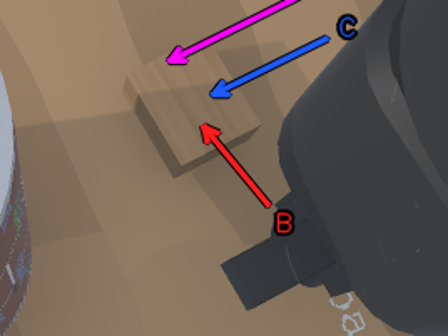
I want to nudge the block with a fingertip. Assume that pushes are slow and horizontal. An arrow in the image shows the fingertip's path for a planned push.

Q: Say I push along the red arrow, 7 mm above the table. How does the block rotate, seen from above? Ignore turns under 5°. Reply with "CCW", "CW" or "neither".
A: neither
